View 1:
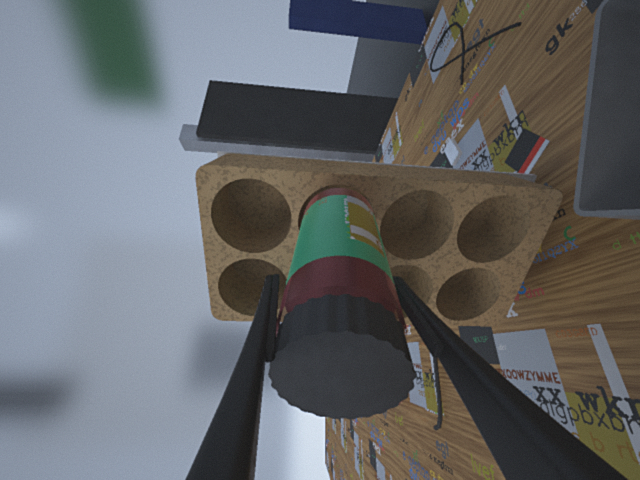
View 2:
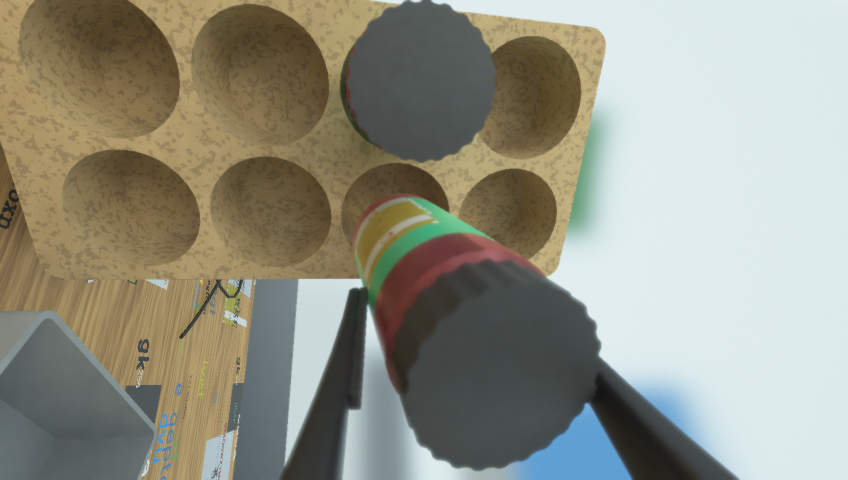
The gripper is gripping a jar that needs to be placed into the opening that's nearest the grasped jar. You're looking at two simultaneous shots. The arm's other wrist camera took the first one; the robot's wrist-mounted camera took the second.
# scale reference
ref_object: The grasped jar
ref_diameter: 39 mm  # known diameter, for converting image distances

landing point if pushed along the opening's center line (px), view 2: (397, 230)
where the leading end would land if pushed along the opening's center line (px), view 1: (336, 213)
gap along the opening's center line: 11.7 mm
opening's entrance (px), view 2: (396, 217)
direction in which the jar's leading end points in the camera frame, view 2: [-0.26, -0.26, 0.93]
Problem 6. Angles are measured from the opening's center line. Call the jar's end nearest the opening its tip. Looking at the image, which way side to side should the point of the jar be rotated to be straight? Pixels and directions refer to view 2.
Right
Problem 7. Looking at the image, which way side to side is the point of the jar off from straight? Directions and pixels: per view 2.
Left
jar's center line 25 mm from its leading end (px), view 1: (338, 243)
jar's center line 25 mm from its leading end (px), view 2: (415, 259)
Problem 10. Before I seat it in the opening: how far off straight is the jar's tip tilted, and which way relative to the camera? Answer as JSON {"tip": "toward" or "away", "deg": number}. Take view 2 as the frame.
{"tip": "away", "deg": 4}
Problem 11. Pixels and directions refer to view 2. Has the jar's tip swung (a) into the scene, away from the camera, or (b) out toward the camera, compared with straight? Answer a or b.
a
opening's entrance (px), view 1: (336, 222)
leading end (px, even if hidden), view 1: (338, 220)
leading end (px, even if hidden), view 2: (400, 240)
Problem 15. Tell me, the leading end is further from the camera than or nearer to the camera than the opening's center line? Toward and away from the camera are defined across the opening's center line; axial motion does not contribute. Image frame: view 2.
further
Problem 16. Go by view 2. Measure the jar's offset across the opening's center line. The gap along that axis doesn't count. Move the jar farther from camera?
No
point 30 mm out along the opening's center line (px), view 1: (343, 244)
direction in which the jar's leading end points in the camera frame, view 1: [0.06, -0.50, 0.86]
